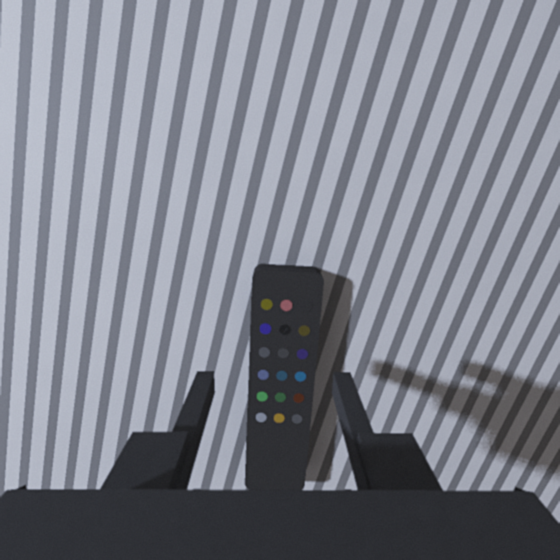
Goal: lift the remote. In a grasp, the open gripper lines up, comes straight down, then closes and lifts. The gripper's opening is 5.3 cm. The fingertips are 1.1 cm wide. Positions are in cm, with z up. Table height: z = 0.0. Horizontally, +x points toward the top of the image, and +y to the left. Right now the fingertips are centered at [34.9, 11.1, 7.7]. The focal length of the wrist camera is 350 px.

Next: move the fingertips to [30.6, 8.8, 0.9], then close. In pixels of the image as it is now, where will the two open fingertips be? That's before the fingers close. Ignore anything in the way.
[270, 381] and [349, 382]

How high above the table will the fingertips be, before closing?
0.9 cm

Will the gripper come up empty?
Yes
